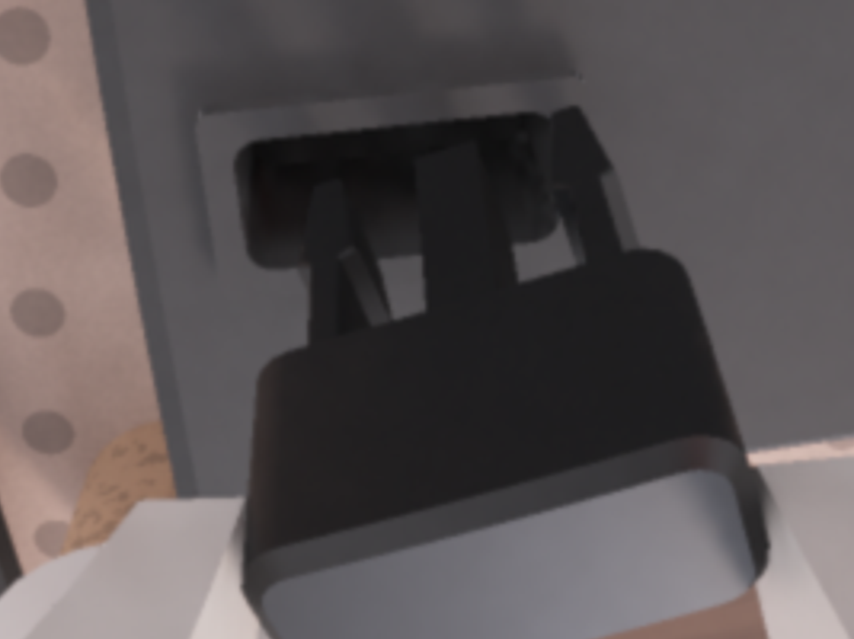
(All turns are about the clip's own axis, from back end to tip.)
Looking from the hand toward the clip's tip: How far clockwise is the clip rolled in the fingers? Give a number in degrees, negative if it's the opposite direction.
-14
